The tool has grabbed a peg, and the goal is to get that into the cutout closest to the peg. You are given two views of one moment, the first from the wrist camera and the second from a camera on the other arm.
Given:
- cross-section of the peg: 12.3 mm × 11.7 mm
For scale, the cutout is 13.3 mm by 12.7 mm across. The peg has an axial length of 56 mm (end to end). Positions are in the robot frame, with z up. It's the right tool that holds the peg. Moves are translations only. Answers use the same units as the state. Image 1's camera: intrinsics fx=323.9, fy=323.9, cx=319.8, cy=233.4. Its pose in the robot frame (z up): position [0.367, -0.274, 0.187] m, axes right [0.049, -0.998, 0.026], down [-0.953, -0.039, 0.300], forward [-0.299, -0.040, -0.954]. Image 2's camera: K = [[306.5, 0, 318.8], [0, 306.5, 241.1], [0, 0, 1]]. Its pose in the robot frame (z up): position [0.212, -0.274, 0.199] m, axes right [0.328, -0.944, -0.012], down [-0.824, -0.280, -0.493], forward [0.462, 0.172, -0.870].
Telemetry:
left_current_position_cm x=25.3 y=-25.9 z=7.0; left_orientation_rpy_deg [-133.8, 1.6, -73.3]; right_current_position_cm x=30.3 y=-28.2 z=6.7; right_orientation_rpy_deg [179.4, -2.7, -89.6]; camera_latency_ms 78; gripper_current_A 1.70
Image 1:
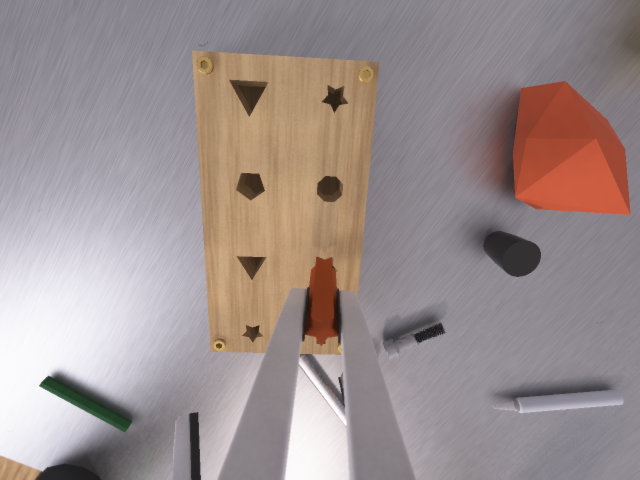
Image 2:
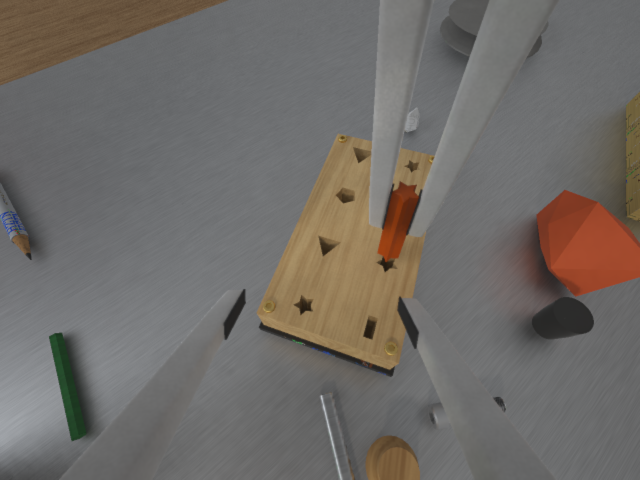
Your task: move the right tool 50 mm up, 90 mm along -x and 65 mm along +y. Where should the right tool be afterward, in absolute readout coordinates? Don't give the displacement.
x=21.3 y=-21.7 z=11.7
